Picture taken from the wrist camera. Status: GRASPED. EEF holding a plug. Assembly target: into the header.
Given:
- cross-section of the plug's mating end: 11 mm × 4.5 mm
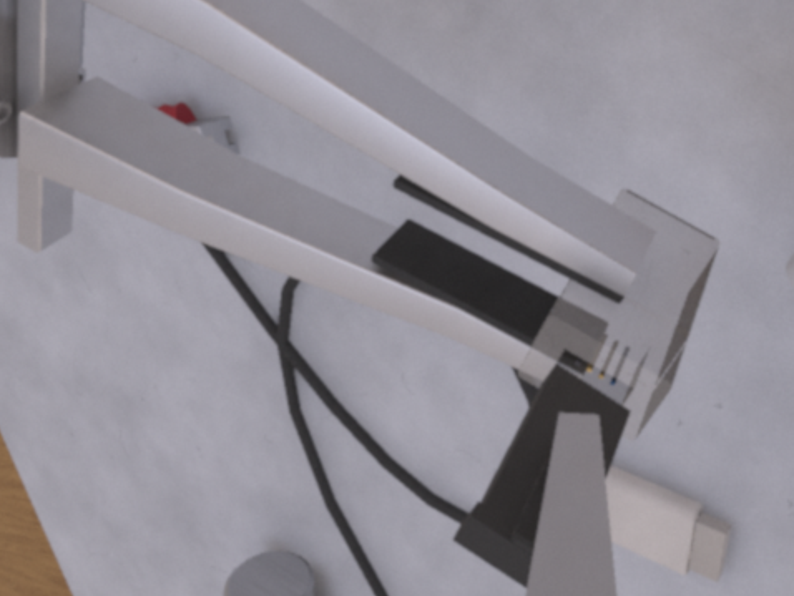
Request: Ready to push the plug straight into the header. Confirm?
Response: Not yet. Twist the plug 4° counterclockwise, as seen from its rear end. Shift the plug 13 mm away from the camera. Then push it straight in.
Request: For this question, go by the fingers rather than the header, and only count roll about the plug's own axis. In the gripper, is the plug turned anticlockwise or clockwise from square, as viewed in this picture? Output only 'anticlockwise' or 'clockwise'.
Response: clockwise
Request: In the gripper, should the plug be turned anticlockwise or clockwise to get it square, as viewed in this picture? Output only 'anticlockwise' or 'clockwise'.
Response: anticlockwise
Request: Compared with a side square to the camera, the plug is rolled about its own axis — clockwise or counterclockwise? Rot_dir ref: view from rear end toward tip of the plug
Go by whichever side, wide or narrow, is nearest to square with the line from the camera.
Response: Clockwise
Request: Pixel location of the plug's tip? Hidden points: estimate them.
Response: (586, 395)
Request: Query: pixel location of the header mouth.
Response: (592, 379)
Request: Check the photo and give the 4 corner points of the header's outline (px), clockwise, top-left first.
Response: (564, 348), (634, 388), (619, 410), (551, 371)
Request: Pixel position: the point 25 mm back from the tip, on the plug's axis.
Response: (516, 553)
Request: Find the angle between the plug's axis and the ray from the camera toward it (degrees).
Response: 44°
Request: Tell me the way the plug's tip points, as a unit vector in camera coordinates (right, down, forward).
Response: [0.32, -0.45, 0.83]
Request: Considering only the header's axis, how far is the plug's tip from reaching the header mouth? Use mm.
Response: 17 mm
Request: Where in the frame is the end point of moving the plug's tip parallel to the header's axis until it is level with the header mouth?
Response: (621, 317)
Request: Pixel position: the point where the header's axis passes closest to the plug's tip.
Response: (555, 460)
